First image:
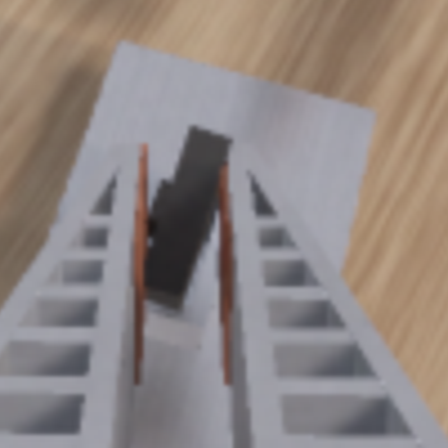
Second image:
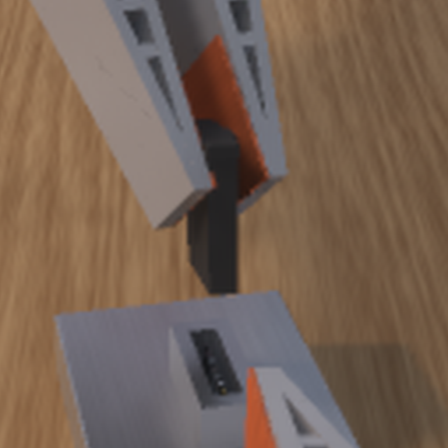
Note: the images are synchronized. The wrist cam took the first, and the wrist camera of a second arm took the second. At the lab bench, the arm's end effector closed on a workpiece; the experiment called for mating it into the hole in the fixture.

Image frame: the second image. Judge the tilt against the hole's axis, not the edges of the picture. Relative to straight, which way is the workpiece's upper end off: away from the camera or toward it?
Its upper end is off away from the camera.
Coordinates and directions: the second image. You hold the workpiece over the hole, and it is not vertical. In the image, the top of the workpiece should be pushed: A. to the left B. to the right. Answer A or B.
B
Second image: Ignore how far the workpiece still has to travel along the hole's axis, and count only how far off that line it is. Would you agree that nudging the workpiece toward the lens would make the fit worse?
No
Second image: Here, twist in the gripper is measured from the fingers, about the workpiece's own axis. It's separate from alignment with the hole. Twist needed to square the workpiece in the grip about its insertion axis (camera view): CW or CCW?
CCW
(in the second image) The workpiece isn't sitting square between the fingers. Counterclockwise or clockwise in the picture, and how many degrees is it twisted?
Clockwise, 18°
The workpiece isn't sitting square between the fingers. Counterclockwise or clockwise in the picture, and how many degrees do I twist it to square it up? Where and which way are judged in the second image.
Counterclockwise, 18°
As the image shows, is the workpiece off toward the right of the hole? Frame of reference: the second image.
No
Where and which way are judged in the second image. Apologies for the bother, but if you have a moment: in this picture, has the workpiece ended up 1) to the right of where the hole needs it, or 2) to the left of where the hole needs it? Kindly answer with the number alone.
2
